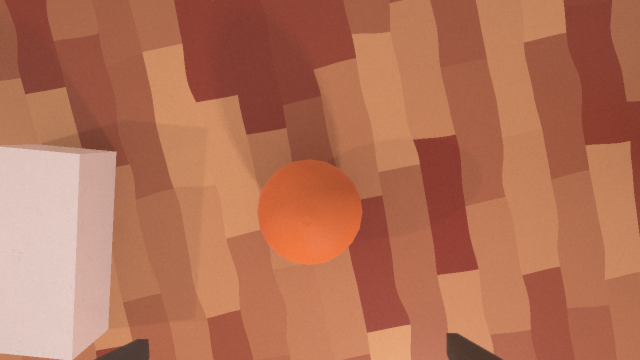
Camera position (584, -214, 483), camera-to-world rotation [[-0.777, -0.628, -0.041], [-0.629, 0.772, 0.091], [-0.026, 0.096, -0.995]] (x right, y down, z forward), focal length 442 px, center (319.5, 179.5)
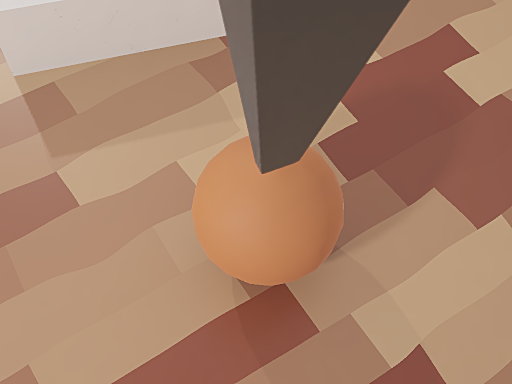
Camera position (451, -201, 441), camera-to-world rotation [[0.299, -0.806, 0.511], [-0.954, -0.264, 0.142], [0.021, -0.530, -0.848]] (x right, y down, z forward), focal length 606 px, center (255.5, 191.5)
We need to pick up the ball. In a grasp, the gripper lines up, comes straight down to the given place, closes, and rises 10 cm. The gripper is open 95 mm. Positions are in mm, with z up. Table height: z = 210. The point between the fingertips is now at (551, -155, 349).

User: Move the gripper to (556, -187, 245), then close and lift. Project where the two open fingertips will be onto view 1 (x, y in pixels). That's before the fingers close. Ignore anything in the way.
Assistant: (253, 209) and (427, 204)

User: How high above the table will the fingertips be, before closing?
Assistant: 35 mm

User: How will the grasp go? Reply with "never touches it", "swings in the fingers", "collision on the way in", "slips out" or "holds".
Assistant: holds
